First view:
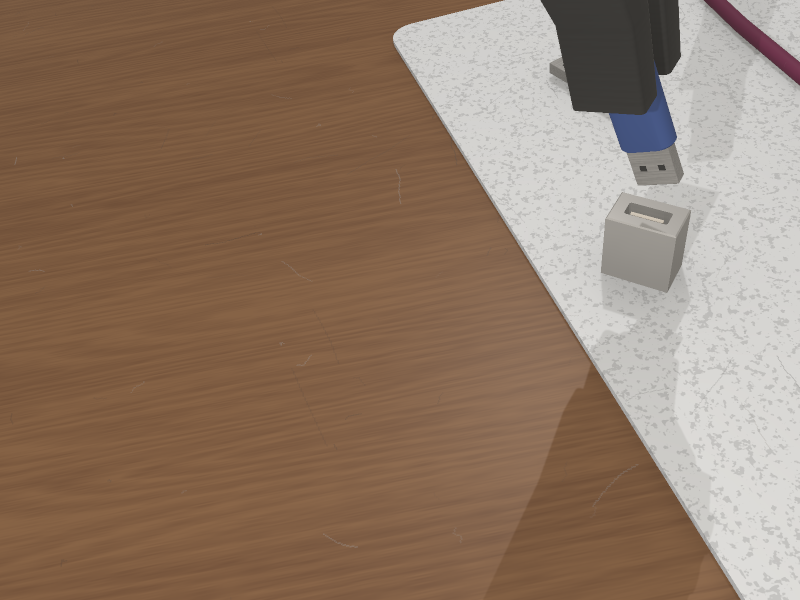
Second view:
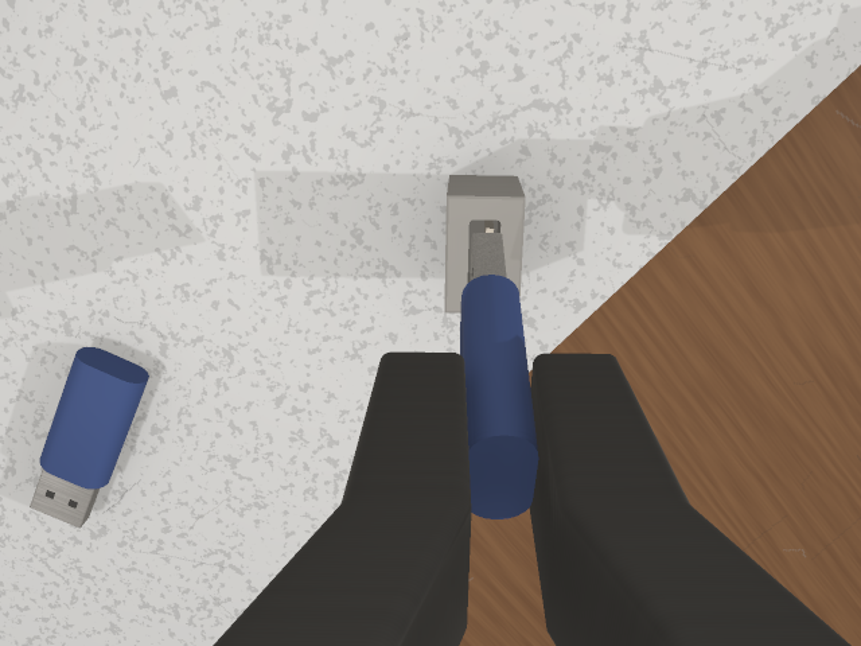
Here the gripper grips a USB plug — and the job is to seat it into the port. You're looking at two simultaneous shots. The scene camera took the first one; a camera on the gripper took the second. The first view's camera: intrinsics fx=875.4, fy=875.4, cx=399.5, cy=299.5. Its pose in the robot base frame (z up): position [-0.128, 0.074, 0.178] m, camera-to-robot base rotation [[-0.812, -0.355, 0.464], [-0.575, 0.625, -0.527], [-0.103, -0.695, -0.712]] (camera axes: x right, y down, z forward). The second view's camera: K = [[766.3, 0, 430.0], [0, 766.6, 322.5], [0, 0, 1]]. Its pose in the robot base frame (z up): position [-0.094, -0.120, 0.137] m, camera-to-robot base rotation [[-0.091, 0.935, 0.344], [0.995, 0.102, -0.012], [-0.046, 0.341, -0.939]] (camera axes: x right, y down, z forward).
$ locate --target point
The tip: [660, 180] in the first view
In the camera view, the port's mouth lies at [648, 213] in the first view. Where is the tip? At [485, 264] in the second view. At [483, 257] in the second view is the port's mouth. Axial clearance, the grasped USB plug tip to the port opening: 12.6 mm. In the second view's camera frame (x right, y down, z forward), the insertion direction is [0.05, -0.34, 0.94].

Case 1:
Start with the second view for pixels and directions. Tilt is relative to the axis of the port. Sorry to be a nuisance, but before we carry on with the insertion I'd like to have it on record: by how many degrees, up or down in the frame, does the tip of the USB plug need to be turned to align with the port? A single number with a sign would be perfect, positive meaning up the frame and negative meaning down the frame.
-21.0°
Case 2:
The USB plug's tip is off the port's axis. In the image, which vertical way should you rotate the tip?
Down
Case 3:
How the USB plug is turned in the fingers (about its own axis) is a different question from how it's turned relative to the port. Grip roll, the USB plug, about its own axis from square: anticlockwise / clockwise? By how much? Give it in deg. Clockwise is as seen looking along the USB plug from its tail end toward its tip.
0.0 deg
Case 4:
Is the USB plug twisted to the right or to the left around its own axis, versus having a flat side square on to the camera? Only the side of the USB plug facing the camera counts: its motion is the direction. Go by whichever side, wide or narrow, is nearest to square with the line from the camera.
Right
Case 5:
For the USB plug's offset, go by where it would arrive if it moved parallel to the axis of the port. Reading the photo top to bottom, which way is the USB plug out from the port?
Toward the top
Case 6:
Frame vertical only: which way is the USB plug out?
Toward the top
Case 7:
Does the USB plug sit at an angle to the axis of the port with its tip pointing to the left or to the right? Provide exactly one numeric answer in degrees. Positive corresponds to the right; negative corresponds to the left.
-1.8
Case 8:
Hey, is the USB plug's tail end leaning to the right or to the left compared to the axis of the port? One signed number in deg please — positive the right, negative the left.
+1.8
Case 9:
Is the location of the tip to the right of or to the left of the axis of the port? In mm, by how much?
0.1 mm left
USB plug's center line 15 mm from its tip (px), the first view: [646, 134]
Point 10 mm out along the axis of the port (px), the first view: [651, 185]
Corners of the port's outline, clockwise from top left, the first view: [630, 202], [673, 213], [667, 224], [623, 213]
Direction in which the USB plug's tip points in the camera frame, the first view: [0.42, 0.73, 0.53]
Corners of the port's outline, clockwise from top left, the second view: [469, 219], [501, 220], [497, 293], [467, 292]
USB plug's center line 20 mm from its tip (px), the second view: [491, 354]
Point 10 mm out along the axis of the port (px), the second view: [485, 273]
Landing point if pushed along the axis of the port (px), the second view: [483, 244]
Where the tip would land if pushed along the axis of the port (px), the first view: [655, 215]
